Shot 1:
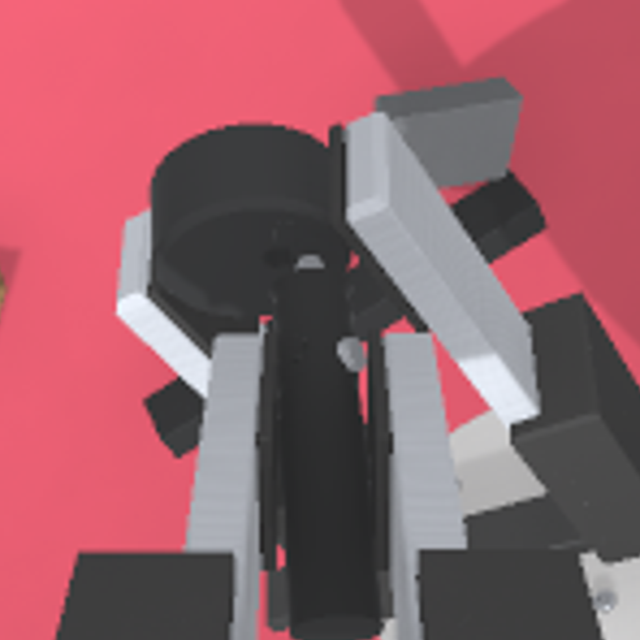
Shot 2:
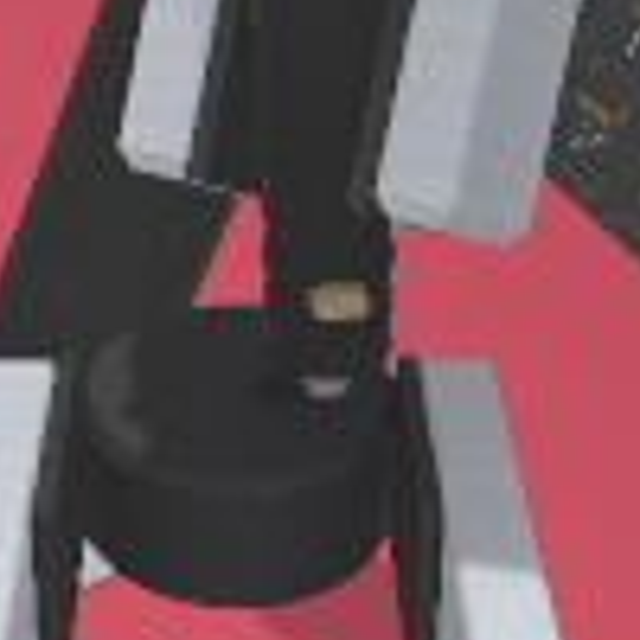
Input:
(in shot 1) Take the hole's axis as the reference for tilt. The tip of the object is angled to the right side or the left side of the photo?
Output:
It is angled to the right side.
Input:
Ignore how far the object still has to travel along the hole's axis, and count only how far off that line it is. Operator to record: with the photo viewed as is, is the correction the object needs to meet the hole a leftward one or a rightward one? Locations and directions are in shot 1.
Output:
Leftward
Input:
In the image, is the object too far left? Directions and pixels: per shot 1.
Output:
No
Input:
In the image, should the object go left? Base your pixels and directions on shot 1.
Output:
Yes
